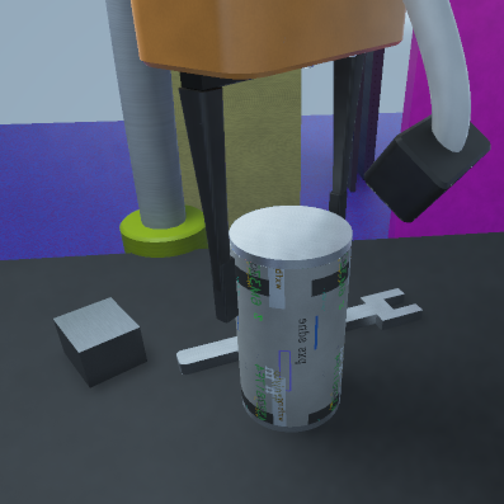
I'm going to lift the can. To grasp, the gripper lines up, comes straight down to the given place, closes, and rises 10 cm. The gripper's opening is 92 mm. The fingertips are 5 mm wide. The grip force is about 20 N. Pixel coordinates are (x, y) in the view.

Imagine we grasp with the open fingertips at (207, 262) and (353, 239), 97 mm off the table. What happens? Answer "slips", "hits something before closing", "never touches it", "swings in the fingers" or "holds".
slips
